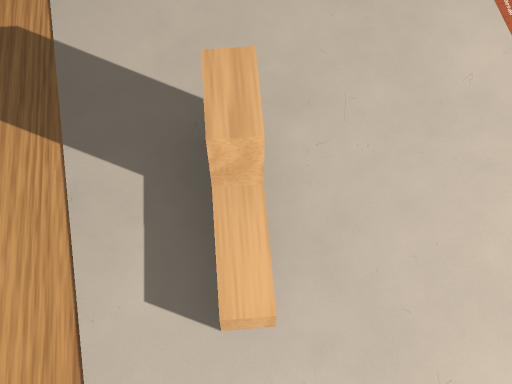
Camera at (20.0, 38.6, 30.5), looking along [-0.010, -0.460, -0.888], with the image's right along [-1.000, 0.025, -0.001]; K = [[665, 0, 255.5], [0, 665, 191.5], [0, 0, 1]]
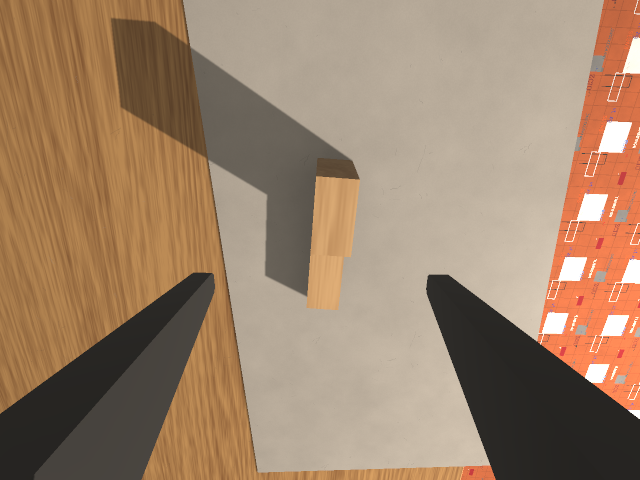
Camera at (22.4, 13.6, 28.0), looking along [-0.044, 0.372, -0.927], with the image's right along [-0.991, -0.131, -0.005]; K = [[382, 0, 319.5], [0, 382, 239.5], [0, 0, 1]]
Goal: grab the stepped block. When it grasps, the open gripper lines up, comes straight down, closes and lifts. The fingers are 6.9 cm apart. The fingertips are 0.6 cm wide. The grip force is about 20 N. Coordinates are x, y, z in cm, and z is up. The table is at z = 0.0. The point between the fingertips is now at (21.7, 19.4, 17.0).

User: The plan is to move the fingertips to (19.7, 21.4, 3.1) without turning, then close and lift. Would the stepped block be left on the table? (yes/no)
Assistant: no
